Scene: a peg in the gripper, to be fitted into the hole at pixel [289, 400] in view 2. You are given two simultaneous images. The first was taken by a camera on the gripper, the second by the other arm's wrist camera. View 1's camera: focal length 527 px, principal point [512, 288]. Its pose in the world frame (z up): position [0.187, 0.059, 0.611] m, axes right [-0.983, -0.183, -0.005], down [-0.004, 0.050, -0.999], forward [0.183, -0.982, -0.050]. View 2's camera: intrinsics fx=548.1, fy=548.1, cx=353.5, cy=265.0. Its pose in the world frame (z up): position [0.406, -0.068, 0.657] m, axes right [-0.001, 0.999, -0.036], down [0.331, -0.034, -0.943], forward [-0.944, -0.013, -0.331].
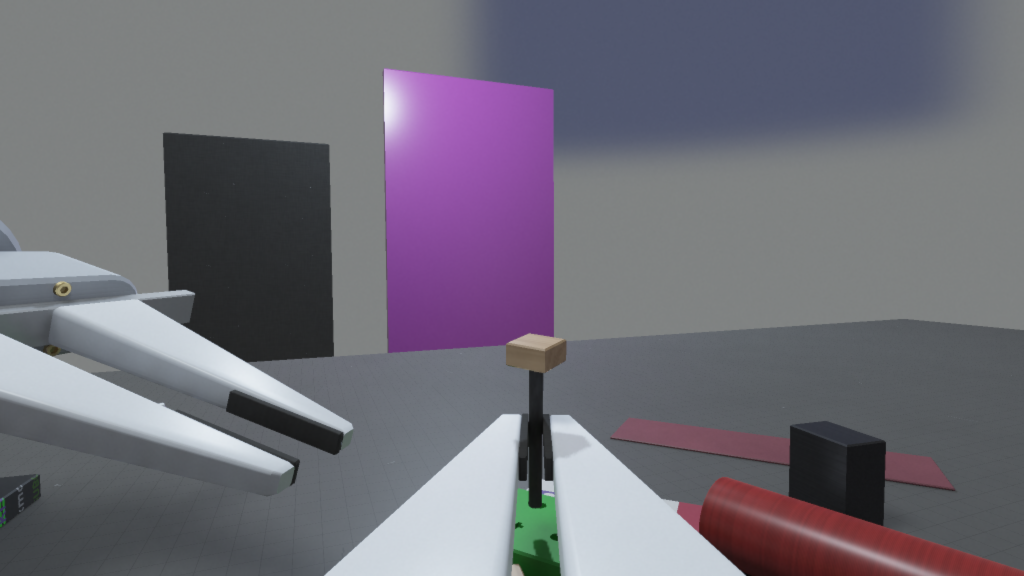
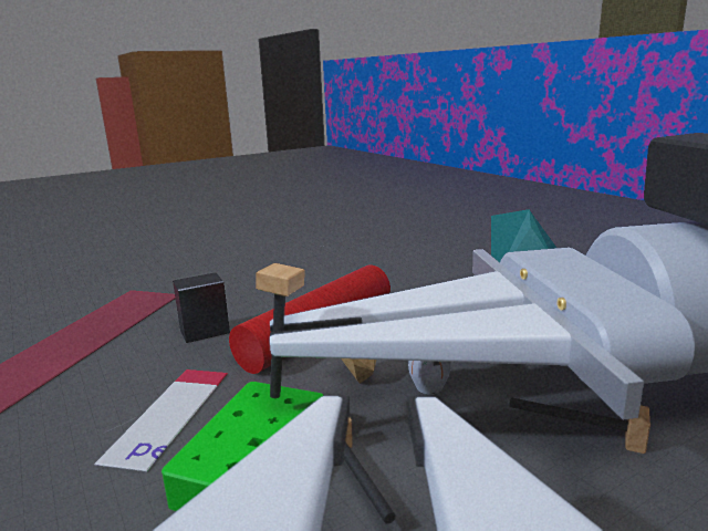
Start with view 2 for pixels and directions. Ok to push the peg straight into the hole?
No. Tilt the peg's top 7° left, pivoting on its tip. Move the peg 6 mm right and 7 mm away from the camera. Then slide it straight in.
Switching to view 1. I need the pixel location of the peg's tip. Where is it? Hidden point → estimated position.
[535, 504]
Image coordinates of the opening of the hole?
[557, 537]
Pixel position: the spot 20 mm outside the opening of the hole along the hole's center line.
[557, 474]
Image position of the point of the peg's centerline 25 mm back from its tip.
[535, 431]
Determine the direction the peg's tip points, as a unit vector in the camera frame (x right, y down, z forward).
[0.00, 0.98, 0.17]
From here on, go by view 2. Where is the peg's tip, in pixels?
[275, 395]
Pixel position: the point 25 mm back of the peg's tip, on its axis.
[277, 340]
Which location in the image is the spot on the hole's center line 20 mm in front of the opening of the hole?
[285, 359]
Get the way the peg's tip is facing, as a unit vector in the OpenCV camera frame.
[-0.09, 0.95, 0.30]
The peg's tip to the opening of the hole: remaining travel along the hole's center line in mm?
8 mm
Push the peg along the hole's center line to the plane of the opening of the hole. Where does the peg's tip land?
[276, 411]
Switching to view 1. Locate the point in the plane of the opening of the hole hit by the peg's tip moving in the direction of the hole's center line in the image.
[535, 527]
